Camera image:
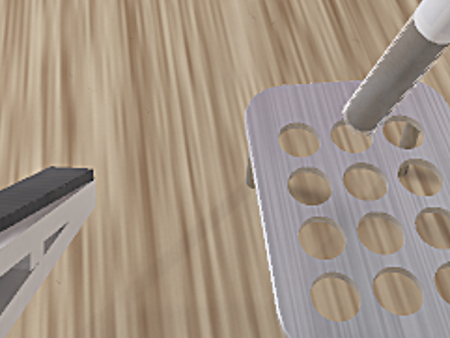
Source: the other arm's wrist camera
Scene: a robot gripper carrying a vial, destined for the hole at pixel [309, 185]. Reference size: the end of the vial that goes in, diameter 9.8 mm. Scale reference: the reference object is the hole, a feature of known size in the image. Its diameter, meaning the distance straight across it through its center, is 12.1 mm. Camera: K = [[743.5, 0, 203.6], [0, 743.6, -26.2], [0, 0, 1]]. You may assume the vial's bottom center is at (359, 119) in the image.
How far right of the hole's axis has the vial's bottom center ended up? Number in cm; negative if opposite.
+0.9

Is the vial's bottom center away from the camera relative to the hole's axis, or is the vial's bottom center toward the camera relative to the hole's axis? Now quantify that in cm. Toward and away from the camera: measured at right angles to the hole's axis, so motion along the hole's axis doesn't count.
away, 0.8 cm

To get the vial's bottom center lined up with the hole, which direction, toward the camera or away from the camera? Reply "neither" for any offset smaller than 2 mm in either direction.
toward

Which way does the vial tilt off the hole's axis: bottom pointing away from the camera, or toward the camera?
away

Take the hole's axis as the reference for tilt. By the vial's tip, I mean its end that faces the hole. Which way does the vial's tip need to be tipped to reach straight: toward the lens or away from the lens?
Toward the lens, by 11°.

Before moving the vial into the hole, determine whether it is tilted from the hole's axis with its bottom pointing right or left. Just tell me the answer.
left

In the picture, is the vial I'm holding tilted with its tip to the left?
Yes
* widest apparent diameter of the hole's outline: 46 px
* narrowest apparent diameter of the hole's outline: 38 px
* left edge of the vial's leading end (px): (343, 113)
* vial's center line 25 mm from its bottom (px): (396, 73)
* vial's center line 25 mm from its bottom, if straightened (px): (374, 50)
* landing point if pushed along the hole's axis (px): (348, 170)
